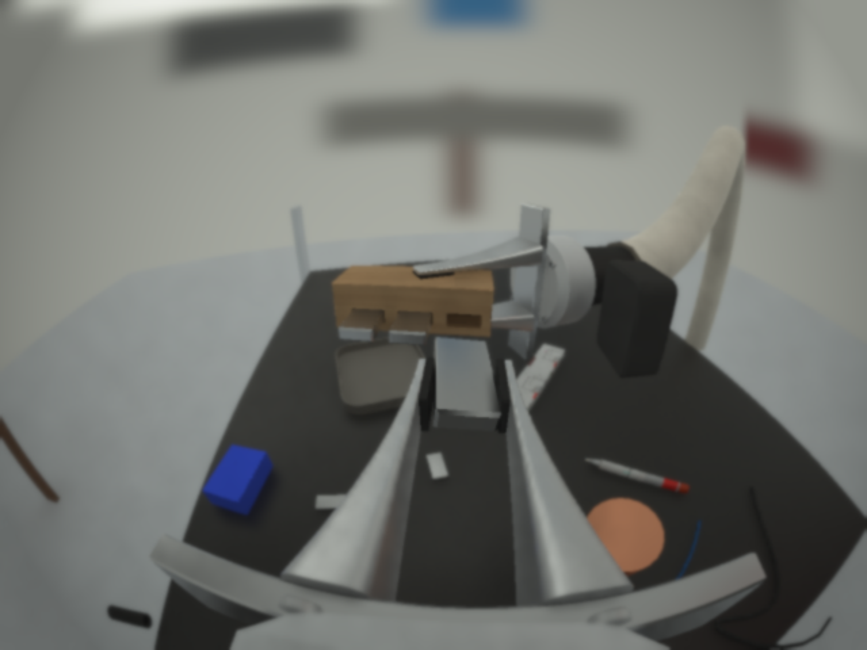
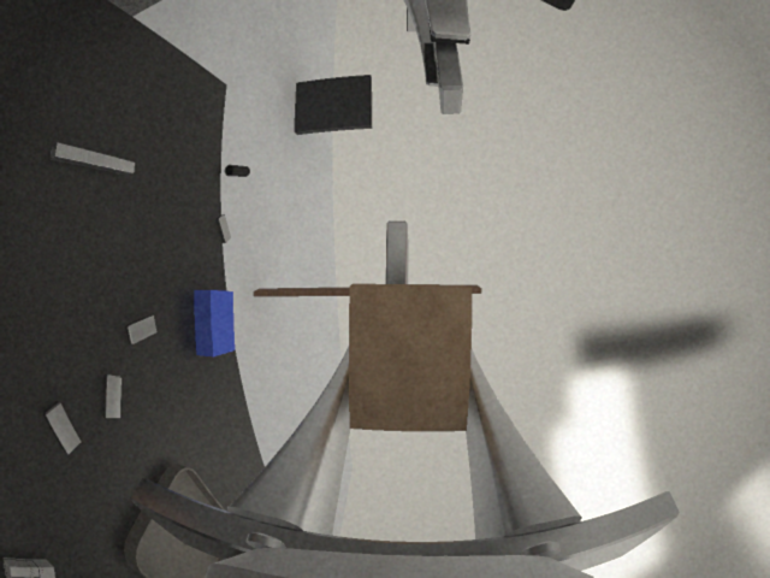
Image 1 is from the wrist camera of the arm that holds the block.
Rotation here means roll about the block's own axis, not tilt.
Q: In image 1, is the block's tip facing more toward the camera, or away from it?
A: away

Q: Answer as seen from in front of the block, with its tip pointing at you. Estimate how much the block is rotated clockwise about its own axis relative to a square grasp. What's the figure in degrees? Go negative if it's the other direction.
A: -8

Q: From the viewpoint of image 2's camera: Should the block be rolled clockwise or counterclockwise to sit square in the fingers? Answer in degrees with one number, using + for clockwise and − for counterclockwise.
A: 8

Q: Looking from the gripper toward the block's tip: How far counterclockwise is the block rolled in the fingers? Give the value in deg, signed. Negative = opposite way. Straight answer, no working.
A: -8
